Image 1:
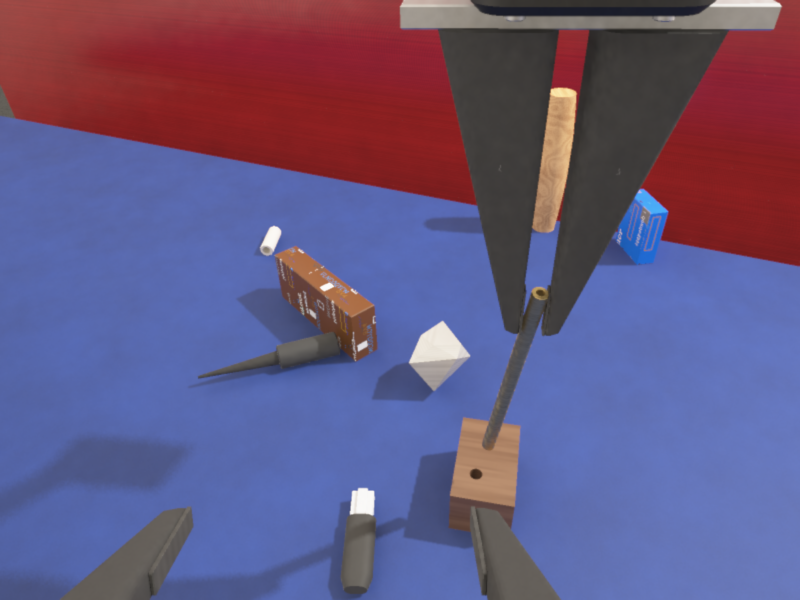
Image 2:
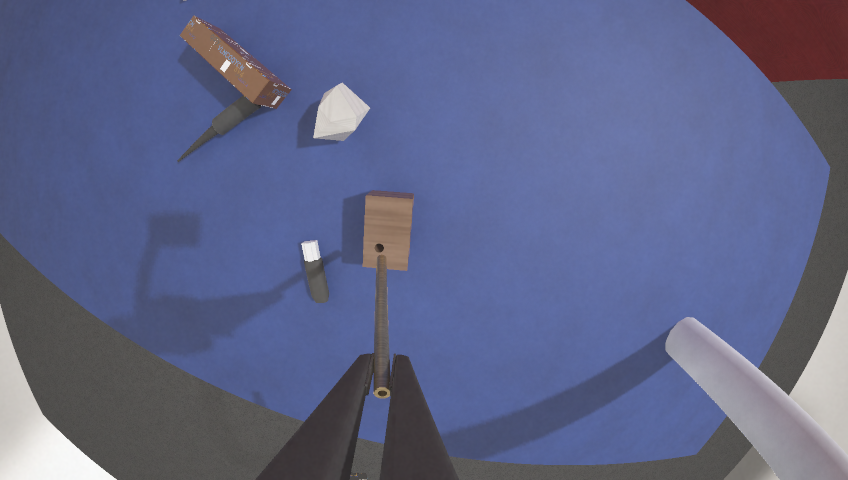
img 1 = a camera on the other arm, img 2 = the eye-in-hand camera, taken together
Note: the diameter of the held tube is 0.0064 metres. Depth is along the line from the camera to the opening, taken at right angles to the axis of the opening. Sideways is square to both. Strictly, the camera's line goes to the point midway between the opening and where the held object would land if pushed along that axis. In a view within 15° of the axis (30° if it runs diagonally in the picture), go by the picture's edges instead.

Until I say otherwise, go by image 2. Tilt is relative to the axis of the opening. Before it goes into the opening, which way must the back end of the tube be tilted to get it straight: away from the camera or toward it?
The back end must be tilted 5° toward the camera.
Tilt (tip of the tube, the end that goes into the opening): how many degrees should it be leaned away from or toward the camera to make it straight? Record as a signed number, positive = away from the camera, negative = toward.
5°
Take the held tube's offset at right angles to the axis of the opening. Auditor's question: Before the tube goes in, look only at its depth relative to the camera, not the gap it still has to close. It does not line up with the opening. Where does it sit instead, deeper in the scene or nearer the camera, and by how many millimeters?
Nearer the camera, 2.0 mm
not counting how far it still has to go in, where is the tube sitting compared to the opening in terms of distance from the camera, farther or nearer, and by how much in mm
nearer, 2.0 mm
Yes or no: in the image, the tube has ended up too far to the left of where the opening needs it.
No
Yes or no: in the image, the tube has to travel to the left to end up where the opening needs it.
Yes
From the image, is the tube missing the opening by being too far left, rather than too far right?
No
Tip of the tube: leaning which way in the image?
Left
